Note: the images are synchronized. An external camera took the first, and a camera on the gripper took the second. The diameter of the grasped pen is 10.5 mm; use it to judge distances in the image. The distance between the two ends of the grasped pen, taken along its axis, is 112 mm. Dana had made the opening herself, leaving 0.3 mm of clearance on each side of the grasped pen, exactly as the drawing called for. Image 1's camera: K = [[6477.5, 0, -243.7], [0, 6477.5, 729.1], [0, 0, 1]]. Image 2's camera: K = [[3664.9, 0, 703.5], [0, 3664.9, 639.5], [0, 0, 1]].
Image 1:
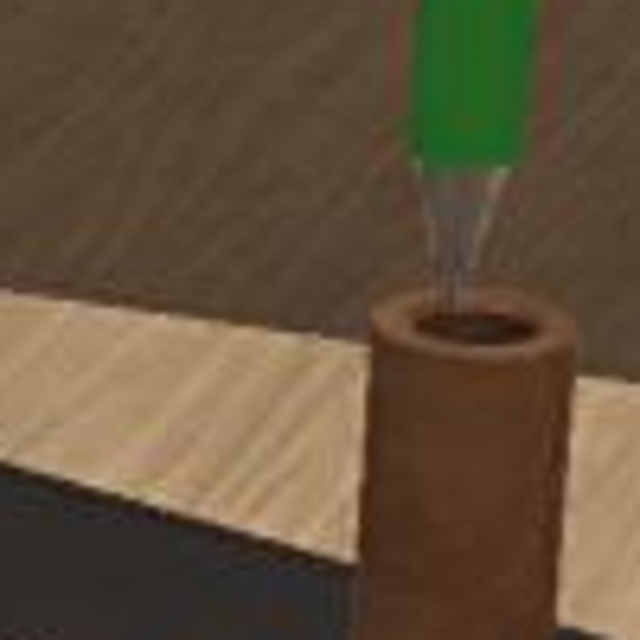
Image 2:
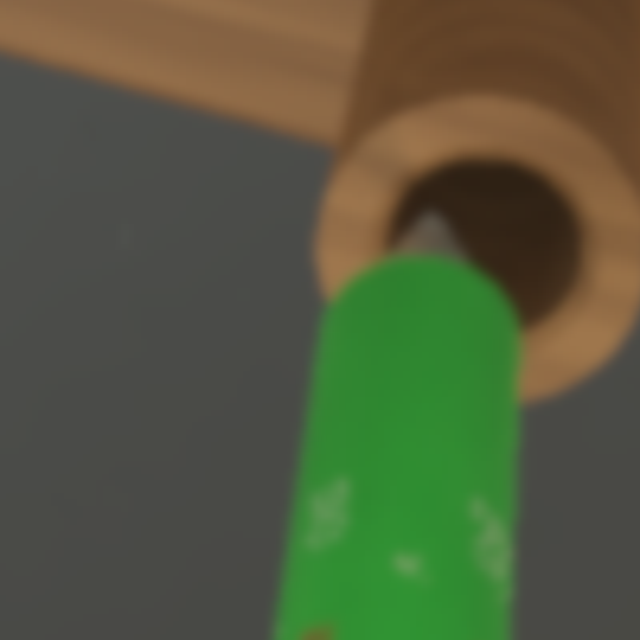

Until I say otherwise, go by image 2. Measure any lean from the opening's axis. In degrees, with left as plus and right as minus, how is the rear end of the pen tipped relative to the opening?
-1.6°

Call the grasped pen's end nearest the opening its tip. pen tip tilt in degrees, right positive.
-1.6

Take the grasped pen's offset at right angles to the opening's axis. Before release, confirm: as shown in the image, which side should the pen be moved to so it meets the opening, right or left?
Right

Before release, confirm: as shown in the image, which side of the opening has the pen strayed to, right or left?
Left

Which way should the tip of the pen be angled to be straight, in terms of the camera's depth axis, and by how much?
Away from the camera, 2.3°

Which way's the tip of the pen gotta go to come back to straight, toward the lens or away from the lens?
Away

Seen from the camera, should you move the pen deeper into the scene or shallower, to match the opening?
Deeper
